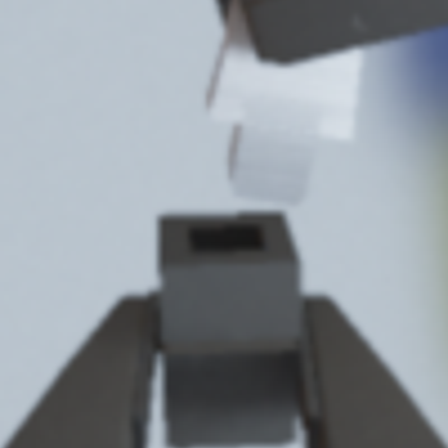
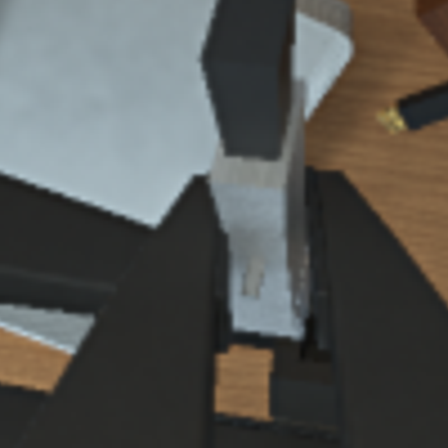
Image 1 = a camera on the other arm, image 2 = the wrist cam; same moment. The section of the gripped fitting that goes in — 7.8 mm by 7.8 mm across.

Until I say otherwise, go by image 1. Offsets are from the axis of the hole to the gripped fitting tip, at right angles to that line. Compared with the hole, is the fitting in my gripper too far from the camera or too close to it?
It's too close to the camera.
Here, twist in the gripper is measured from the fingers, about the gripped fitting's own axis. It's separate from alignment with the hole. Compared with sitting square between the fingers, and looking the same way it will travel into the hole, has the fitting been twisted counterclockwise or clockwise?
clockwise
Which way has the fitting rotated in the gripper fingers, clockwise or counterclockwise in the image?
Clockwise
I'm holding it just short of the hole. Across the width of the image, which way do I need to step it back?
To the left.
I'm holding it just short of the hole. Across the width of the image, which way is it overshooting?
To the right.
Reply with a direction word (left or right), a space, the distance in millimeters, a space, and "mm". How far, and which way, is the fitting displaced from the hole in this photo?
right 4 mm
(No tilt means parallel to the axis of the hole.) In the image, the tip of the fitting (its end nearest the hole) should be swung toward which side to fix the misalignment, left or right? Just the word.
right
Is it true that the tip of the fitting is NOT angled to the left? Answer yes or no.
no
